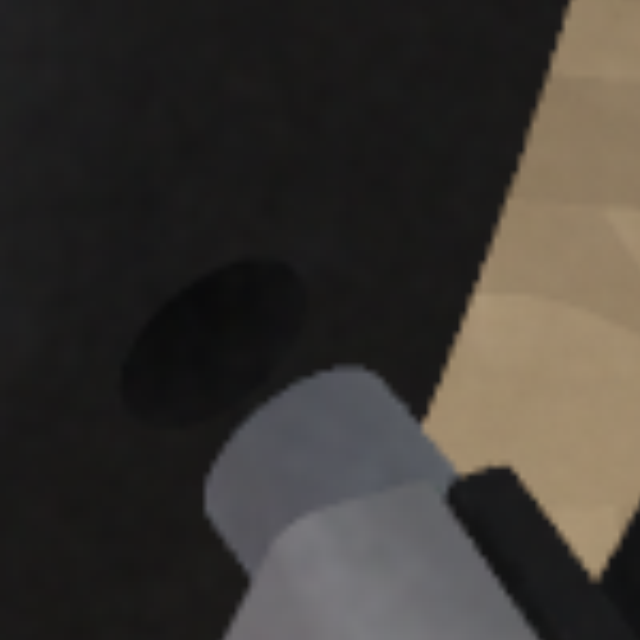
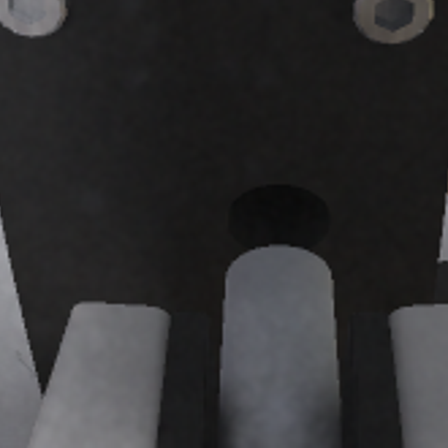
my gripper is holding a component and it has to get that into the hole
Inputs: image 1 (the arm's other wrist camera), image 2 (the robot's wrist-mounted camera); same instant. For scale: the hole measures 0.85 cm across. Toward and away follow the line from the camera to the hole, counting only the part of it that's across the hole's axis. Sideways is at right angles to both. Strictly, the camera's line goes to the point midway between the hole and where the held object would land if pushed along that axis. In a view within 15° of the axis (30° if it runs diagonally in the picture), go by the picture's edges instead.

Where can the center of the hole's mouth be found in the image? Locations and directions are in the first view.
[214, 345]

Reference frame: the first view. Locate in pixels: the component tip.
[297, 452]

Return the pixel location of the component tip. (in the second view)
[278, 280]

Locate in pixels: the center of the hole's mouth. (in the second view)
[278, 221]

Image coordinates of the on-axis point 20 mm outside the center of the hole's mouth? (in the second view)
[278, 412]

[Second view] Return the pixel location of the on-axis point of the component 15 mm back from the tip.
[279, 435]

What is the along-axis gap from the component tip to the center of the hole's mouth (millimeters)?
7 mm

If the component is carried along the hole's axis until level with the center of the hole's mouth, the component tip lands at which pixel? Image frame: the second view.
[278, 220]

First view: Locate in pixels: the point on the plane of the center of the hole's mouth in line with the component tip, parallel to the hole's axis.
[215, 344]

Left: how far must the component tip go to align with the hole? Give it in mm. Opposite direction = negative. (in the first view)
0

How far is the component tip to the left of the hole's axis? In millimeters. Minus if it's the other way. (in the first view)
0

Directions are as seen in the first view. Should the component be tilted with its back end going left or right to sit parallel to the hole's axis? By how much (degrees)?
0°

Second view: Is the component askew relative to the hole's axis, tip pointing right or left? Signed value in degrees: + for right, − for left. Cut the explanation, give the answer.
0

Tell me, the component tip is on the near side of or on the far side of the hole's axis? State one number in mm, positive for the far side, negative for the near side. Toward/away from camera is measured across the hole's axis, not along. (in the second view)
0
